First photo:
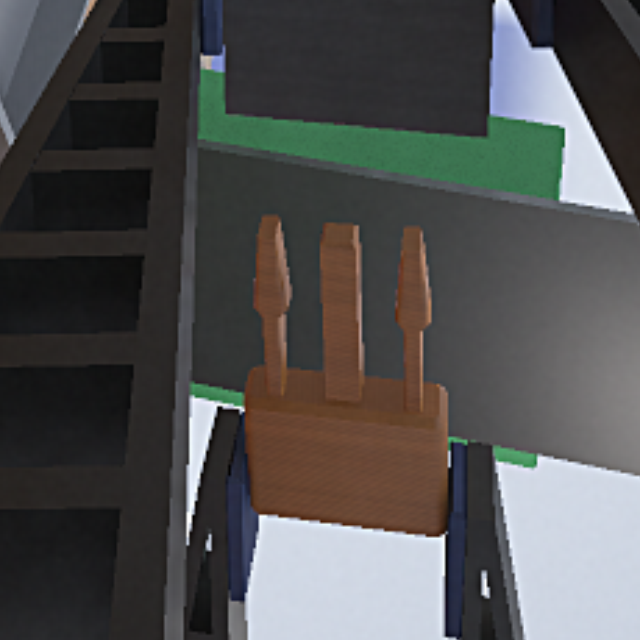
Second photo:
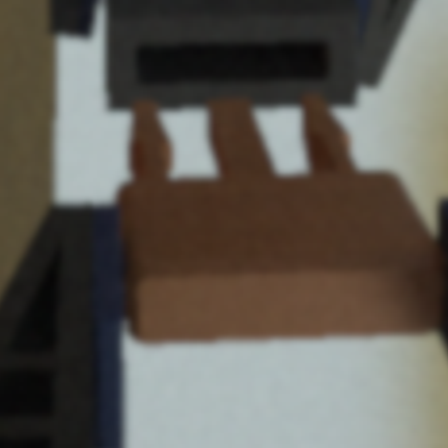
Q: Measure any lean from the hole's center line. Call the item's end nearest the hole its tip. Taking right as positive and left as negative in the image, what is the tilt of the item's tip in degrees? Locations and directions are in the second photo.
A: -1.7°

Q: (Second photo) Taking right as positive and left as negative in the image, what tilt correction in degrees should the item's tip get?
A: 1.7°

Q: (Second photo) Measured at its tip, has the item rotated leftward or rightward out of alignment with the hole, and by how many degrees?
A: Leftward, 1.7°

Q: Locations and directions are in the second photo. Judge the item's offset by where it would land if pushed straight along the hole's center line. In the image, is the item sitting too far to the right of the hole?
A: No

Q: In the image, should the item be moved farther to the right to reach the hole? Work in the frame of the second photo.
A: Yes

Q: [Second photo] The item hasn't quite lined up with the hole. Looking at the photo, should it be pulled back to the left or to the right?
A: It should be pulled back to the right.
